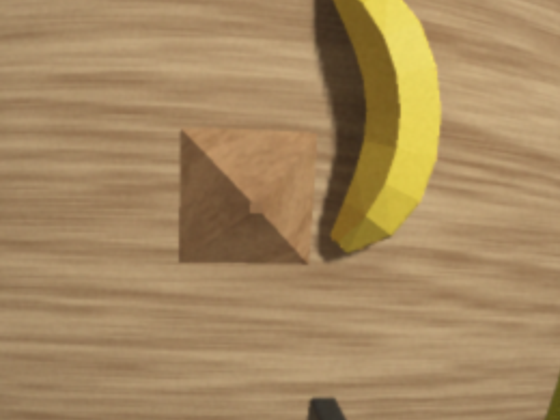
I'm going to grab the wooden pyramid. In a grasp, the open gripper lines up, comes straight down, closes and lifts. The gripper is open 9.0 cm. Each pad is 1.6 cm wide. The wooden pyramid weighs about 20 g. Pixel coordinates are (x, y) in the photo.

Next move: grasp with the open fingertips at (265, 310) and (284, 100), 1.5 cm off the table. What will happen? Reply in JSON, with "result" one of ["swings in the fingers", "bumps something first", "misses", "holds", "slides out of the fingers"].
{"result": "slides out of the fingers"}
